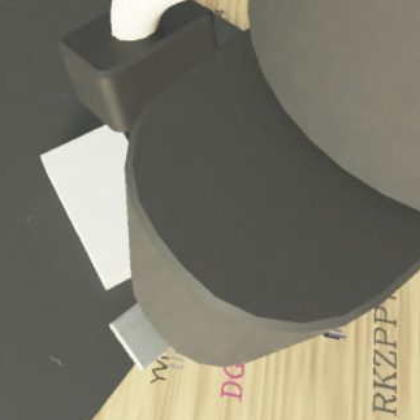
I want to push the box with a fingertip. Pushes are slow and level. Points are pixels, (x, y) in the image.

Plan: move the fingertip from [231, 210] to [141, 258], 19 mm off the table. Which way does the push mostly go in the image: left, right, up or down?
left

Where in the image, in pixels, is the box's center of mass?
[111, 202]

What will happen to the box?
It slides, and turns clockwise by about 30° (seen from above).
